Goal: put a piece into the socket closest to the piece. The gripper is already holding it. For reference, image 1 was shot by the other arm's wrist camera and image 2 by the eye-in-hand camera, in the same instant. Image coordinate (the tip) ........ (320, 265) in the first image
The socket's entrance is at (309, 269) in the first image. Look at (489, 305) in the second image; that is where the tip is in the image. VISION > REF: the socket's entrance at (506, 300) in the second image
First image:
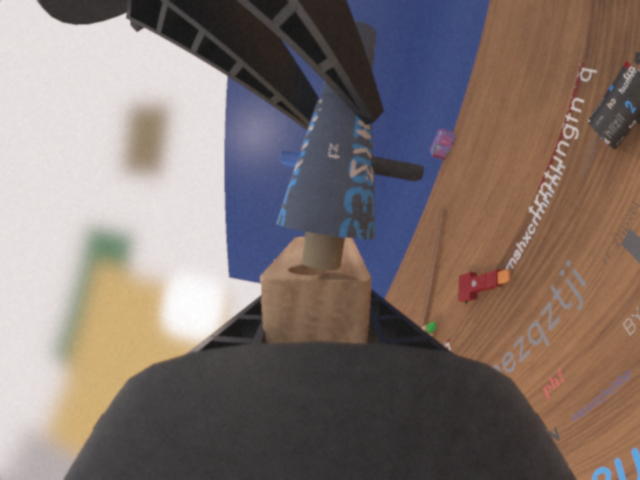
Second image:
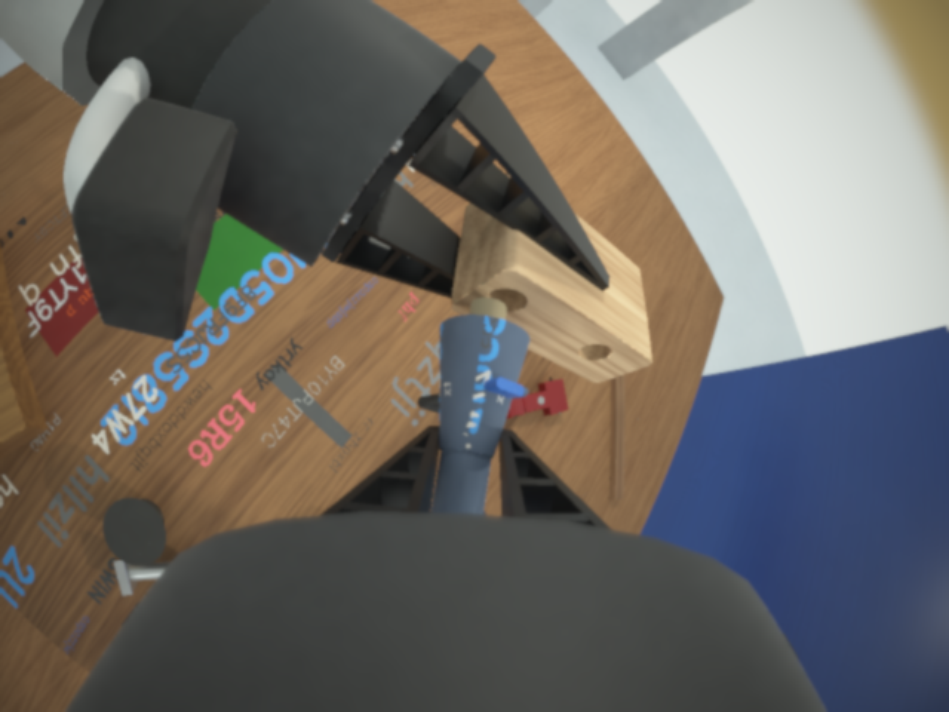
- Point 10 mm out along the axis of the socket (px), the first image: (309, 234)
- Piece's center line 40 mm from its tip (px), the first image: (342, 117)
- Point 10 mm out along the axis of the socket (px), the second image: (504, 329)
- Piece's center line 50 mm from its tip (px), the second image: (462, 477)
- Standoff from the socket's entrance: 2.2 mm
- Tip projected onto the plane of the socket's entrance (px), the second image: (489, 299)
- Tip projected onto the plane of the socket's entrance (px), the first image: (320, 273)
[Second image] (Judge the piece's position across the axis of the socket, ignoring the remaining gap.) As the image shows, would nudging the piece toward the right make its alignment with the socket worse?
No
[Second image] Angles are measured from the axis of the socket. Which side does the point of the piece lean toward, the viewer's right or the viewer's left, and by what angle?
The viewer's right, 3°
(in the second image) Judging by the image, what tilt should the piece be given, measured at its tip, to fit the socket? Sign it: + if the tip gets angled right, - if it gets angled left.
-3°
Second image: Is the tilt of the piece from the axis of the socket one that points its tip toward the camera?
Yes
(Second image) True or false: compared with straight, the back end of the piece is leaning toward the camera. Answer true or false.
false
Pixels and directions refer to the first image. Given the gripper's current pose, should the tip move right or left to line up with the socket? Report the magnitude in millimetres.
Left, 3.0 mm
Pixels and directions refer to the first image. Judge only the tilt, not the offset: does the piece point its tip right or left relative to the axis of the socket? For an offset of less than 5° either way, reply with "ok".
Left
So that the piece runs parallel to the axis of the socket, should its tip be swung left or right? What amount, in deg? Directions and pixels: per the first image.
Right, 8°
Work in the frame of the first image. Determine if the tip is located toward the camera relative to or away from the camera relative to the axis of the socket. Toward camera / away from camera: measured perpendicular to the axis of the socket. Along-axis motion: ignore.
Toward
